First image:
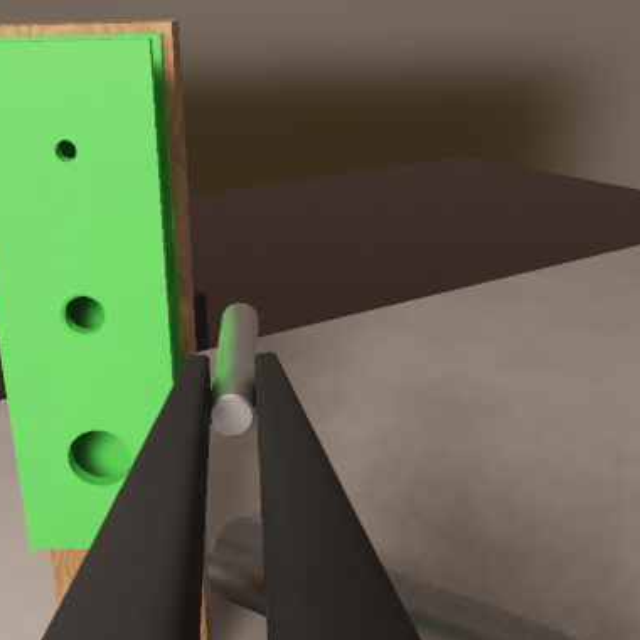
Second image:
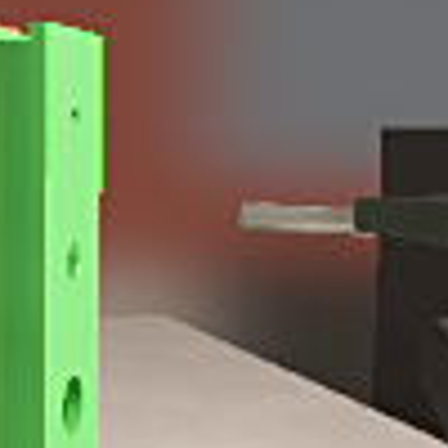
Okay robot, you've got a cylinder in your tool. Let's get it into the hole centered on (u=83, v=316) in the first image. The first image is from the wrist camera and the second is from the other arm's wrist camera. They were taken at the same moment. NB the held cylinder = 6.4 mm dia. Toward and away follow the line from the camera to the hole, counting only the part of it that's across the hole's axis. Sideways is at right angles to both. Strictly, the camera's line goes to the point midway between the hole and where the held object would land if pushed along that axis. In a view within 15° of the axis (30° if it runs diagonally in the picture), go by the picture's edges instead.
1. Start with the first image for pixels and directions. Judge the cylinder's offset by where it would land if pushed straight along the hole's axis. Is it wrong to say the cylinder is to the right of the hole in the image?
No
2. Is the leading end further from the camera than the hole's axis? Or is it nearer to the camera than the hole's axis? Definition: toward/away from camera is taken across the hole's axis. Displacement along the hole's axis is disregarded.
Nearer
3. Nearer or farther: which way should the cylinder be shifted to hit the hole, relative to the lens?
Farther
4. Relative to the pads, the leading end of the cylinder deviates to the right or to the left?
Right
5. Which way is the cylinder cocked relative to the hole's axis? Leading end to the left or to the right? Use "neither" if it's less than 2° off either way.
neither
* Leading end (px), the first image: (240, 319)
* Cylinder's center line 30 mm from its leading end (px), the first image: (234, 390)
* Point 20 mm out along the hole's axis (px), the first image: (64, 351)
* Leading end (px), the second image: (242, 216)
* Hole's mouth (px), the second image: (74, 262)
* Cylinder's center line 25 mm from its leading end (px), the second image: (340, 220)
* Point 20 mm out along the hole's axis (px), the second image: (156, 265)
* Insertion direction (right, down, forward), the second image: [-0.93, -0.08, 0.35]
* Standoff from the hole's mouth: 32.2 mm
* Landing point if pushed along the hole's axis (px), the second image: (120, 212)
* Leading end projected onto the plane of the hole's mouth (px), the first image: (245, 266)
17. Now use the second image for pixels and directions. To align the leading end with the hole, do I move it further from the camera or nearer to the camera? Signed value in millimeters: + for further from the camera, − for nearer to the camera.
-33.8
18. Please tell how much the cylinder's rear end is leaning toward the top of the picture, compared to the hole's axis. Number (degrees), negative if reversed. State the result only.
0.0
